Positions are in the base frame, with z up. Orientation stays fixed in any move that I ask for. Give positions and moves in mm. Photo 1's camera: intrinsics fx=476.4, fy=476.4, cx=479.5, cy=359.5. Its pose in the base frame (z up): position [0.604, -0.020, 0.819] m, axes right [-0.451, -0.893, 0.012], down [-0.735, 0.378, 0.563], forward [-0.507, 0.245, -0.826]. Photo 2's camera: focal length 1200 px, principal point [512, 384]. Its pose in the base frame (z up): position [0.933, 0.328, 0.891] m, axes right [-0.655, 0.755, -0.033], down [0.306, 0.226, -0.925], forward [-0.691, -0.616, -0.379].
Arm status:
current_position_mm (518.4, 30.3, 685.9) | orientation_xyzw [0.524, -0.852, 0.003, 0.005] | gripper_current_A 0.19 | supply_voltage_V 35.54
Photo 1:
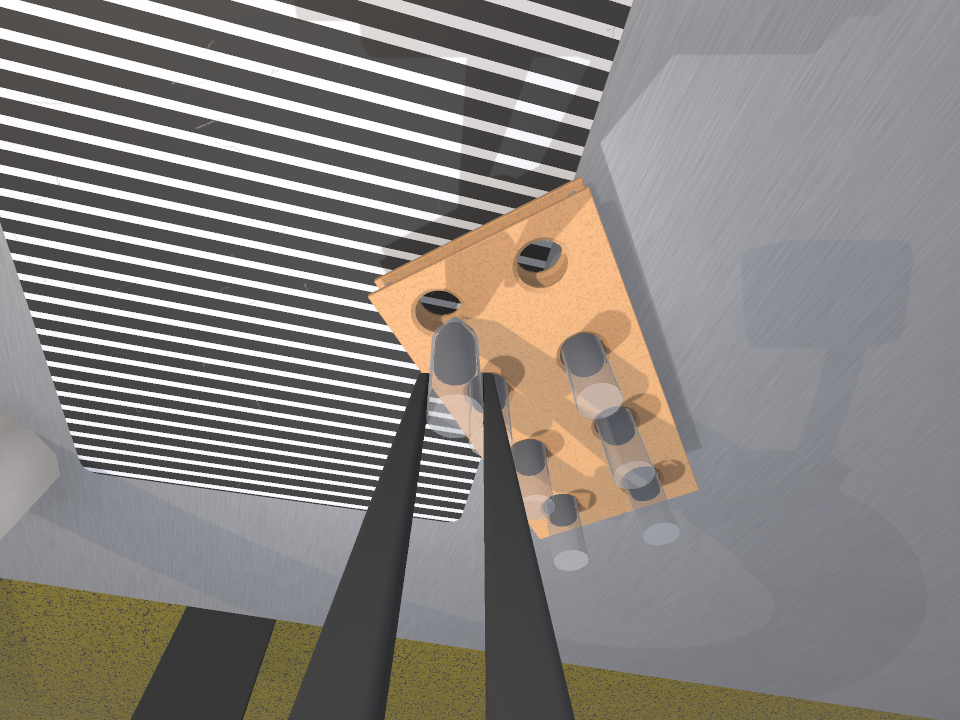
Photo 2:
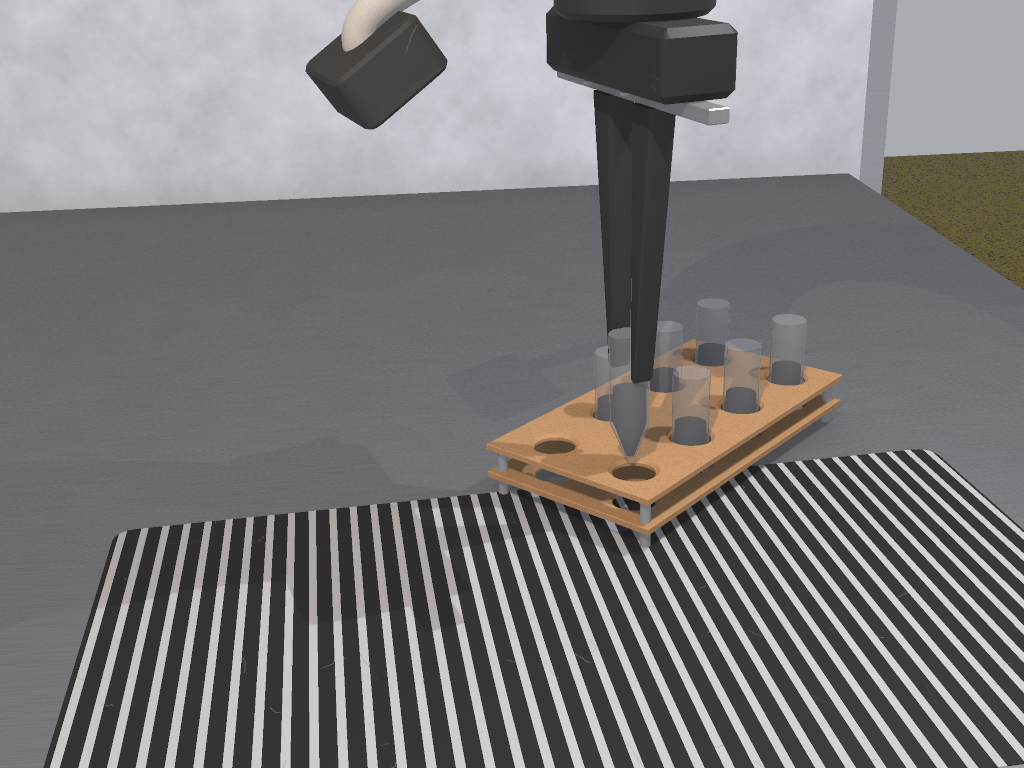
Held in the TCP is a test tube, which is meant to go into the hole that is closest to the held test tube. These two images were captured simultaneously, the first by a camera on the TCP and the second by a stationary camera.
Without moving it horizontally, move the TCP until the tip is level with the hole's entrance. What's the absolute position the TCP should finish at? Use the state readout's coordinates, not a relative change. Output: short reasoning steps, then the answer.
Now at (518.4, 30.3, 685.9)
Move by (0.0, 0.0, -3.7)
x: 518.4 + 0.0 = 518.4
y: 30.3 + 0.0 = 30.3
z: 685.9 - 3.7 = 682.2
Answer: (518.4, 30.3, 682.2)
